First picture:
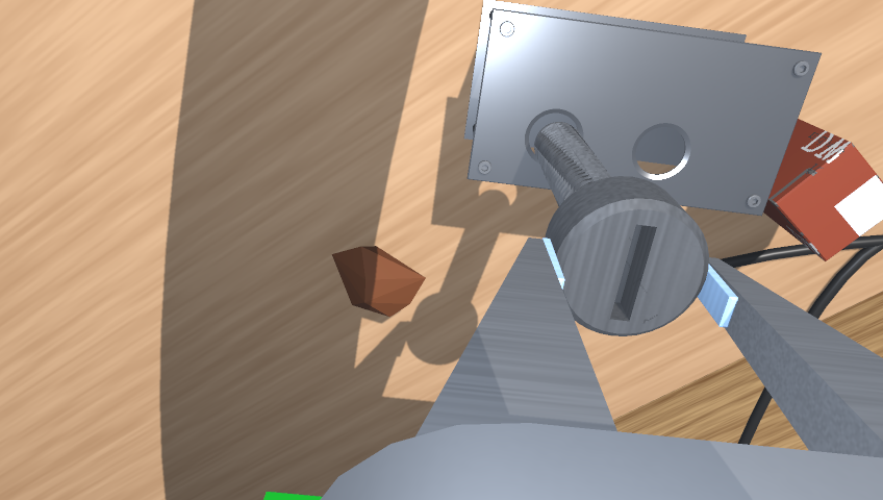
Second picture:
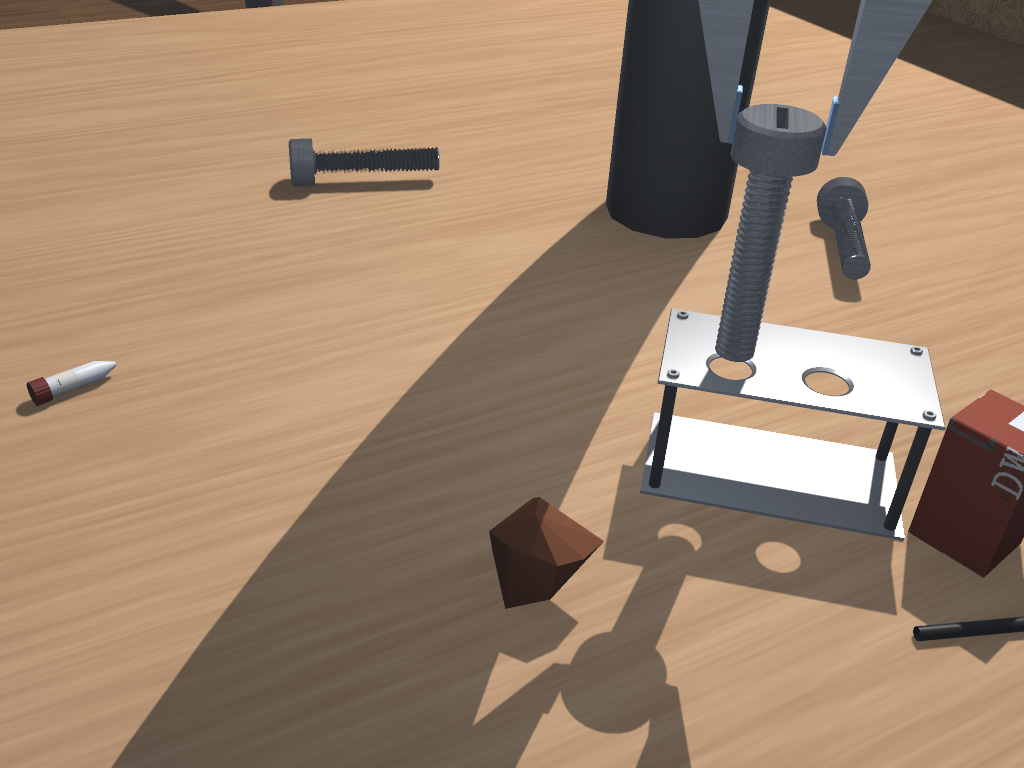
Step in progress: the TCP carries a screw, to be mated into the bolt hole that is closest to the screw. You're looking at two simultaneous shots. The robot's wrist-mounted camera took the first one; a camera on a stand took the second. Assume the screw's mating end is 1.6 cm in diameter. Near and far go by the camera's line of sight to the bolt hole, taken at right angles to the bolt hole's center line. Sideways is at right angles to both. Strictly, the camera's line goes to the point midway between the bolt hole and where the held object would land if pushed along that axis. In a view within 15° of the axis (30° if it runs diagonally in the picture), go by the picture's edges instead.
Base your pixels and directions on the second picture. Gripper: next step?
It's lined up and straight, so slide it straight in.
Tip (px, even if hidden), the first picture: (557, 144)
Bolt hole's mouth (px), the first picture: (554, 138)
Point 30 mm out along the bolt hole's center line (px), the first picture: (568, 163)
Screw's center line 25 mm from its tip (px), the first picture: (569, 166)
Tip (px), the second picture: (734, 351)
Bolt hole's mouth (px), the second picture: (731, 366)
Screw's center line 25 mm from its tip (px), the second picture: (745, 297)
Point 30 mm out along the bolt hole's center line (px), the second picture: (744, 301)
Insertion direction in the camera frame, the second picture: [-0.05, 0.82, 0.58]
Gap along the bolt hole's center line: 7.0 mm
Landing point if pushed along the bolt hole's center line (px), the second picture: (731, 366)
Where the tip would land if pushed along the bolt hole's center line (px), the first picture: (554, 138)
